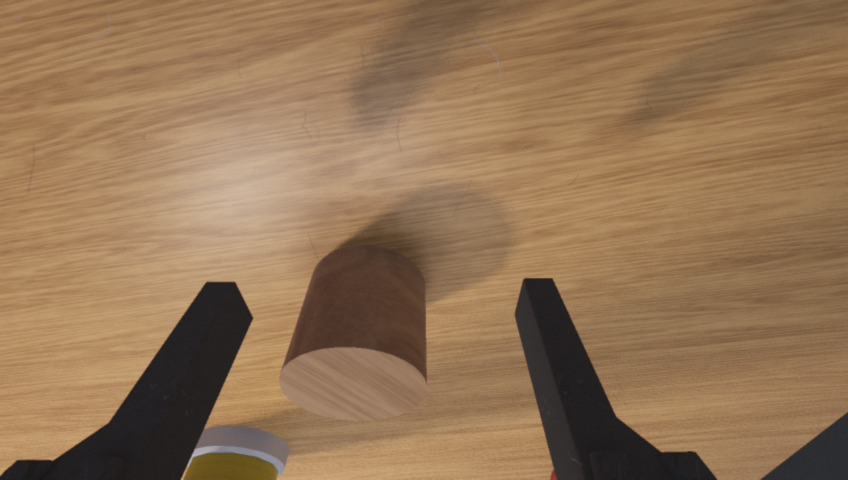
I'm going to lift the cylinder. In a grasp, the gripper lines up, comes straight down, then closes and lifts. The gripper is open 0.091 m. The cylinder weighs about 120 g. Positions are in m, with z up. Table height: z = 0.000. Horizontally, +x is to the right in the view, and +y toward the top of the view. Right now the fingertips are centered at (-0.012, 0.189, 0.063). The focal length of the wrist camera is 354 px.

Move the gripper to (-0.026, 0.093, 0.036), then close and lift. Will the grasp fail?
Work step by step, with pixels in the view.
Open fingertips: (292, 376) and (453, 374)
Their height above the table: 0.036 m
Way in: clear.
The fingers overlap it by 0.025 m from their tips.
They meet a corner or a slope.
That's too steep for friction to hold.
Answer: Yes

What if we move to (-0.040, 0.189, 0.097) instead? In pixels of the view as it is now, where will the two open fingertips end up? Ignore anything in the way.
(84, 402) and (435, 398)

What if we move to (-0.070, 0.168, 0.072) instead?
(86, 362) and (347, 359)
